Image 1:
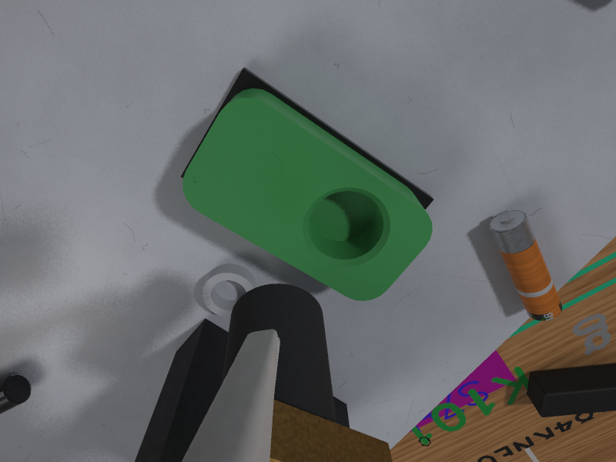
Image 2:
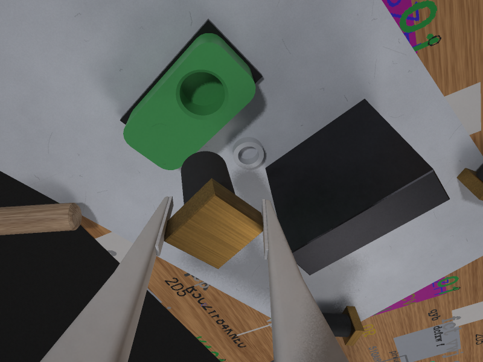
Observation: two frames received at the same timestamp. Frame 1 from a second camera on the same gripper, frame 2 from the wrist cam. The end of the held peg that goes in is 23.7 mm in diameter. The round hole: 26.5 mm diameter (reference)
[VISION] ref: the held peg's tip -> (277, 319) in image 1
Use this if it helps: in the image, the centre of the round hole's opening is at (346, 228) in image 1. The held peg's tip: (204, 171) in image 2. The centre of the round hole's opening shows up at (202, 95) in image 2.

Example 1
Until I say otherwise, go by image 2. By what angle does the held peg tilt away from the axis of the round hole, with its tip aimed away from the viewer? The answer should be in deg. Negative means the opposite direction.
1
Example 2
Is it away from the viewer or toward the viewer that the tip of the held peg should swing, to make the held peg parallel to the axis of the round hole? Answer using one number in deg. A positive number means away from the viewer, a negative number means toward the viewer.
-1
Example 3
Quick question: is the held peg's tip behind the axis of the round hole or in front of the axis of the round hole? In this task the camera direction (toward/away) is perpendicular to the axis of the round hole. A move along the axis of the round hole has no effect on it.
Behind
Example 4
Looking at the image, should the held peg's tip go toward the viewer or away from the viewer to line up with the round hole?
Toward
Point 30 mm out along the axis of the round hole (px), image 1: (357, 273)
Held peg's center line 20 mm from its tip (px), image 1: (276, 384)
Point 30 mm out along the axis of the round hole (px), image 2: (201, 118)
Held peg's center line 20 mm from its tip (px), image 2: (208, 194)
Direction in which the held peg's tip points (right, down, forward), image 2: [-0.20, -0.56, 0.80]
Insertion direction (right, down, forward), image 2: [-0.08, -0.58, 0.81]
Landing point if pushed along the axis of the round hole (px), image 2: (205, 131)
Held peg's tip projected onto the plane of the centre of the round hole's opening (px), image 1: (282, 241)
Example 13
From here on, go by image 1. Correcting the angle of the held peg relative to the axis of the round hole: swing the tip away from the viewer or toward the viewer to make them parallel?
Away
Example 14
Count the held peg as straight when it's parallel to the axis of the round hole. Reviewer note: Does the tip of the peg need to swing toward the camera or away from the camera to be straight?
The tip needs to swing 7° away from the camera.
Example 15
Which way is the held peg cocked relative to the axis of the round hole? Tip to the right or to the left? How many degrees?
Left, 1°
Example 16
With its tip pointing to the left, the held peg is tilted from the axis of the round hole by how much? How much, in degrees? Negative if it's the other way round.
1
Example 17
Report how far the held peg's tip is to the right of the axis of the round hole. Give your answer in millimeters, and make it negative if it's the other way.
-22.6
